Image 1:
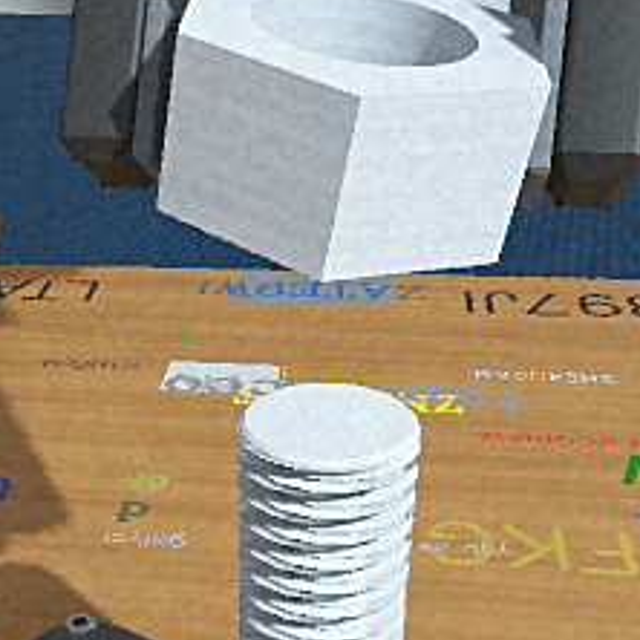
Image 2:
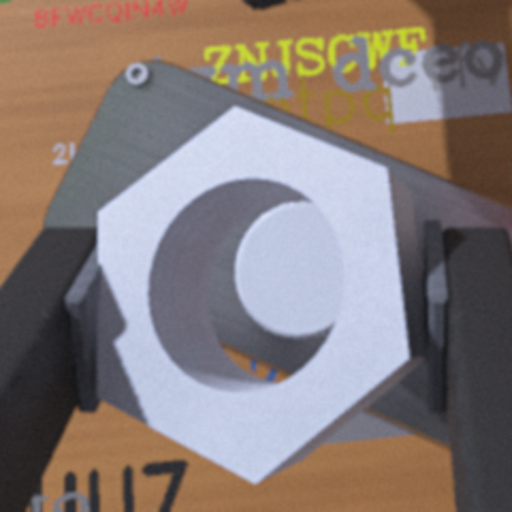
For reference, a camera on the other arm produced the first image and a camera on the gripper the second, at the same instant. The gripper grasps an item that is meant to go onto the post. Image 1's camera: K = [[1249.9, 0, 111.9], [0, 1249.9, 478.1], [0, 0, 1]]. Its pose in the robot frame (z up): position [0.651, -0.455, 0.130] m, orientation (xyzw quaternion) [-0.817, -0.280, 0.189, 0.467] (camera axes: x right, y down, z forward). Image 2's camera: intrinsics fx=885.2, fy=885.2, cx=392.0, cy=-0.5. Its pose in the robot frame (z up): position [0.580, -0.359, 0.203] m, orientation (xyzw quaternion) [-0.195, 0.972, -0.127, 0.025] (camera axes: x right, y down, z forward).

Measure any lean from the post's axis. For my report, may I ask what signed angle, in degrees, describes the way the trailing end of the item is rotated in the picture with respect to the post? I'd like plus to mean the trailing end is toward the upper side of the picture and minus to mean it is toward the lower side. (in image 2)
+5.6°

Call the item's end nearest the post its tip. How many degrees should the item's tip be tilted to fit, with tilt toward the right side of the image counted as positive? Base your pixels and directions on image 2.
-9.8°

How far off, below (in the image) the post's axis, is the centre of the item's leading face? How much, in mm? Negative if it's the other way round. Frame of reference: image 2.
1

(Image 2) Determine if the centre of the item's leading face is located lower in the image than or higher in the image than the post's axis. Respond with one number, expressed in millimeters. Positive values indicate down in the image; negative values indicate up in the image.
1

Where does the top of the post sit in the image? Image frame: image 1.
x=328, y=419

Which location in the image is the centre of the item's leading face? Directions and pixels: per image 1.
x=327, y=197

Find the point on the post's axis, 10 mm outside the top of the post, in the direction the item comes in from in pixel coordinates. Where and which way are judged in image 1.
x=332, y=333

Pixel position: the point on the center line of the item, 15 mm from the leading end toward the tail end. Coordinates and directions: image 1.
x=358, y=47

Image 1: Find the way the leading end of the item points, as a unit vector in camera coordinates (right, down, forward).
[-0.09, 0.79, 0.61]

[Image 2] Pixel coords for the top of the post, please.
x=300, y=268

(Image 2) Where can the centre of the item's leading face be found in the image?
x=290, y=288

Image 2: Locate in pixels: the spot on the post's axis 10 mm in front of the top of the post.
x=292, y=271

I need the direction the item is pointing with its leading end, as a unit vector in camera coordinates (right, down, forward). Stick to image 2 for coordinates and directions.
[0.17, 0.35, 0.92]

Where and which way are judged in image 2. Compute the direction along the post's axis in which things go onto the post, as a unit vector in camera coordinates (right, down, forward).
[0.00, 0.26, 0.97]

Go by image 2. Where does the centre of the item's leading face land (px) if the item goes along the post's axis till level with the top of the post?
x=308, y=279

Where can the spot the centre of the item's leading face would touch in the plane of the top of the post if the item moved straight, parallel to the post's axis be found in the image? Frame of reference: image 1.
x=318, y=412

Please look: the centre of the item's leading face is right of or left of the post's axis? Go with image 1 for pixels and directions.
Left
